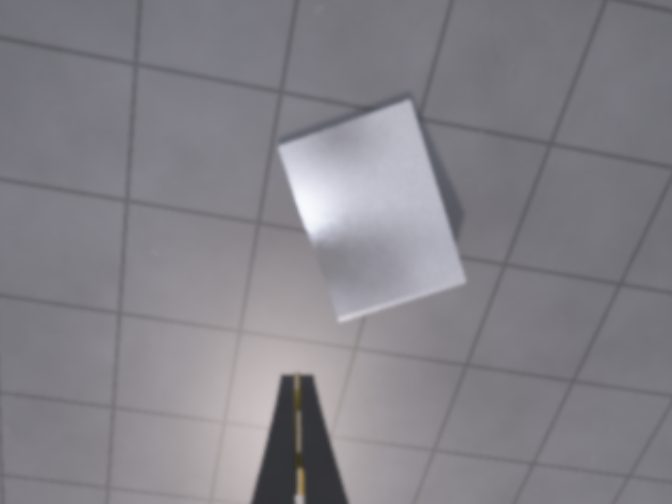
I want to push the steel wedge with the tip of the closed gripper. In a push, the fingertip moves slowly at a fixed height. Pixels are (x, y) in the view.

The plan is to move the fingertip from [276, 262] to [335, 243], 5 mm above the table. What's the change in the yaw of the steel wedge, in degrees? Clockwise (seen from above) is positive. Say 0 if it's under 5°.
0
